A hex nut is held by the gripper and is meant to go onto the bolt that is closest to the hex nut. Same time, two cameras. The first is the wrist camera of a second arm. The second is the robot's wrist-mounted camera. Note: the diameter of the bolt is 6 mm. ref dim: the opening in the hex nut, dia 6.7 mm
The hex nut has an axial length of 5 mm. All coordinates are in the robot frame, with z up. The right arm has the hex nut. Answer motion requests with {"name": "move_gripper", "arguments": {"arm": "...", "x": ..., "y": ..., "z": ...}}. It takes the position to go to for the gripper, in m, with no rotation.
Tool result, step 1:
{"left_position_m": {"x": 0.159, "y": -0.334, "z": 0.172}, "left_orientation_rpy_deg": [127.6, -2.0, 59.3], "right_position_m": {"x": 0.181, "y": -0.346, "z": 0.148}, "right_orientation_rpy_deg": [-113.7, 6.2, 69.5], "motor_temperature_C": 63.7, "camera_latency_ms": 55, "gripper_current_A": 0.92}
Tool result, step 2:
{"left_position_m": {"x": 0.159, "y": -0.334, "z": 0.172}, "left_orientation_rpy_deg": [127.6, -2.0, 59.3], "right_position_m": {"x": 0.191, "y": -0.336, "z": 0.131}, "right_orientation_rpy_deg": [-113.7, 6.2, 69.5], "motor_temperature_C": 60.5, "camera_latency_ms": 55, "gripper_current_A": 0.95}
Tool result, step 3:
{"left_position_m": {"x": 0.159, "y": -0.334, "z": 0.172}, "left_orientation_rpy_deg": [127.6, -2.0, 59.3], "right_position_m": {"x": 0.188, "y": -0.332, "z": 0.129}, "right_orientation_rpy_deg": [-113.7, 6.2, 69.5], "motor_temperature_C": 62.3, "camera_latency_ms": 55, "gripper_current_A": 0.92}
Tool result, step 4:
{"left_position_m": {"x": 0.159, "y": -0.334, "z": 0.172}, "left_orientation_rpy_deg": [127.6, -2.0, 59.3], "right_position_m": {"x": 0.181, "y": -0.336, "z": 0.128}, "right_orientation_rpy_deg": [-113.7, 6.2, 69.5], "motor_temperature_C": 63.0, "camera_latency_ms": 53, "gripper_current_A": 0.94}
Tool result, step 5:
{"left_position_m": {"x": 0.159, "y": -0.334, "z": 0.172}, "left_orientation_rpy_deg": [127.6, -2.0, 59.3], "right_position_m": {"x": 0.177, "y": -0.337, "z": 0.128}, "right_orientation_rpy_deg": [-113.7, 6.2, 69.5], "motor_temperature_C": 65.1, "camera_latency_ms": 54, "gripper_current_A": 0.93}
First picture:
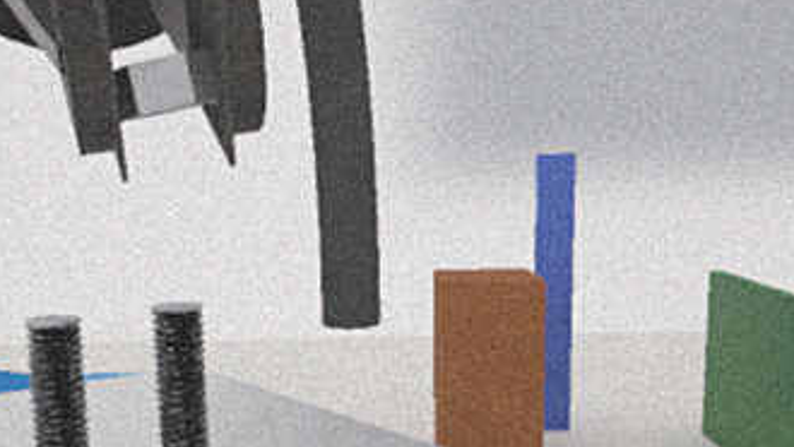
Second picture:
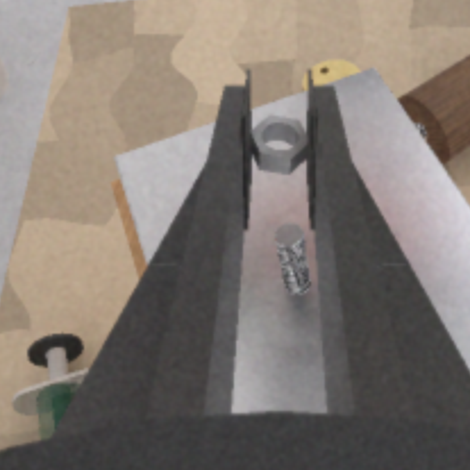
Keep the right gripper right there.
{"name": "move_gripper", "arguments": {"arm": "right", "x": 0.177, "y": -0.337, "z": 0.128}}

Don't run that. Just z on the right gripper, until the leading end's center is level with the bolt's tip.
{"name": "move_gripper", "arguments": {"arm": "right", "x": 0.177, "y": -0.337, "z": 0.108}}
